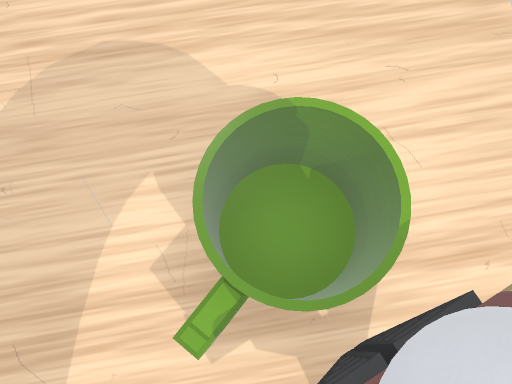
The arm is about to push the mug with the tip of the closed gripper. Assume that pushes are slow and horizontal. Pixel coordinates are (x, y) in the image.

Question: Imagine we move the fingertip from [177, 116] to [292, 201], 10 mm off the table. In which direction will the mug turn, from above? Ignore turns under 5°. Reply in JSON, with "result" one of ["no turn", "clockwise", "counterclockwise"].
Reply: {"result": "clockwise"}
